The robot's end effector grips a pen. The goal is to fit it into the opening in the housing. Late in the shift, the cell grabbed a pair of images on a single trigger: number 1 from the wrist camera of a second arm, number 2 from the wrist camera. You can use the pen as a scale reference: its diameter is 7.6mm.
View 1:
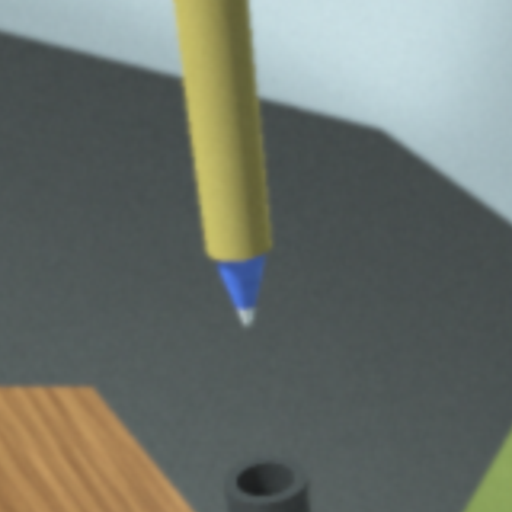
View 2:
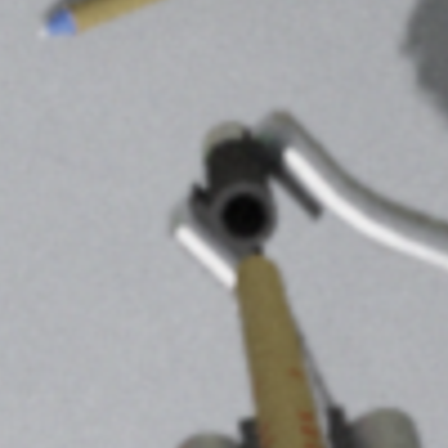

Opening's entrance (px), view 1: [265, 479]
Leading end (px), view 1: [247, 323]
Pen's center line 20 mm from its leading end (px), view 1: [228, 149]
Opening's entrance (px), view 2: [244, 216]
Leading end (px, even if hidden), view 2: [253, 259]
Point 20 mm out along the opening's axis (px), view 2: [252, 254]
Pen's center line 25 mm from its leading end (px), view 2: [265, 317]
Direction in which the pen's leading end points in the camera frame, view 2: [-0.10, -0.50, 0.86]
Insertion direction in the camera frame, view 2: [-0.10, -0.50, 0.86]
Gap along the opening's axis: 23 mm
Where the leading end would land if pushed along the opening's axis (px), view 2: [244, 216]
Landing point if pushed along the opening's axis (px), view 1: [265, 479]
